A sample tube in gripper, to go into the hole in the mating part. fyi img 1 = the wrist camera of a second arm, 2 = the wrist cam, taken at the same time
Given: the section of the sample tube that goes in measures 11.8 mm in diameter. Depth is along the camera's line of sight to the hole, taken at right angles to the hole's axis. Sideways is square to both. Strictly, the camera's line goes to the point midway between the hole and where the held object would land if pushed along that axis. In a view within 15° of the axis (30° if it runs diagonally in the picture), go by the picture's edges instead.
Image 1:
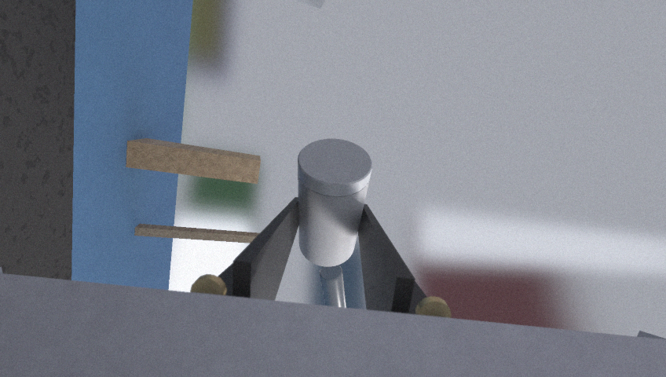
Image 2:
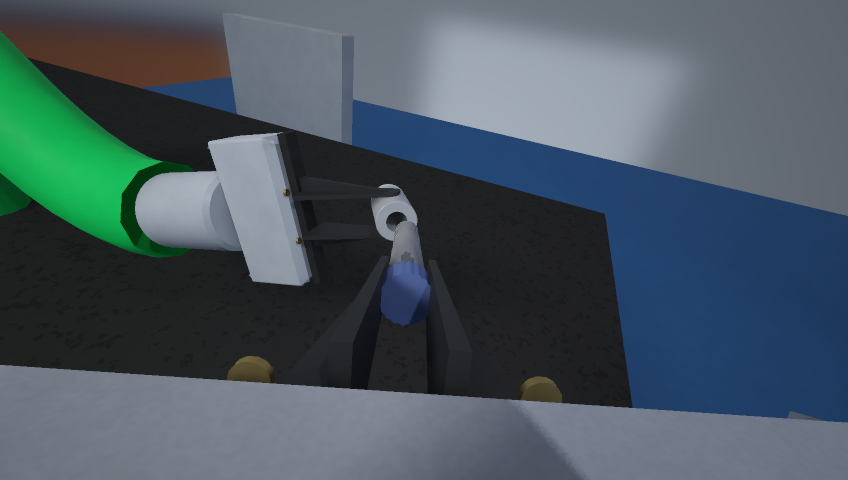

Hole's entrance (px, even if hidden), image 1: (326, 242)
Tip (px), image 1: (330, 270)
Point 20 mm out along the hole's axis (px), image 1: (324, 266)
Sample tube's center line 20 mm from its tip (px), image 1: (334, 293)
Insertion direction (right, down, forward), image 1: [0.07, -0.72, -0.69]
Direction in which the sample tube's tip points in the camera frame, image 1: [-0.09, -0.81, -0.57]
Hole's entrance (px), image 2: (396, 222)
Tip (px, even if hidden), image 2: (406, 231)
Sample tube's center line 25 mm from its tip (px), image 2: (406, 242)
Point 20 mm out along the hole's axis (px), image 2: (401, 233)
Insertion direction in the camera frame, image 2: [-0.20, -0.36, 0.91]
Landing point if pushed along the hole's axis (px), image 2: (399, 216)
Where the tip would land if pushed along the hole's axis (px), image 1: (334, 239)

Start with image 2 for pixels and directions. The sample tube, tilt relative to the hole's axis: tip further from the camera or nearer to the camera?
Further

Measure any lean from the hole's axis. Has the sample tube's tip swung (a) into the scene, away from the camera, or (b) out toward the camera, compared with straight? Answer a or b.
a

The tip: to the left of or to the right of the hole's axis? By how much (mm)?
2.7 mm right

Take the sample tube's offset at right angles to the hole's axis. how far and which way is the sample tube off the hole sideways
2.7 mm right

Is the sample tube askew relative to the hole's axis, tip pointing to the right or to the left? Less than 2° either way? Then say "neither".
Right

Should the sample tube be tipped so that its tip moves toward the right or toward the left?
Its tip should move toward the left.

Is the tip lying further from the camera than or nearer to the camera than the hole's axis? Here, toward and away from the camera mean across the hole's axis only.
Nearer

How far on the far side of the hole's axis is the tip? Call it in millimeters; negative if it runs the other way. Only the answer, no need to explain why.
-2.8
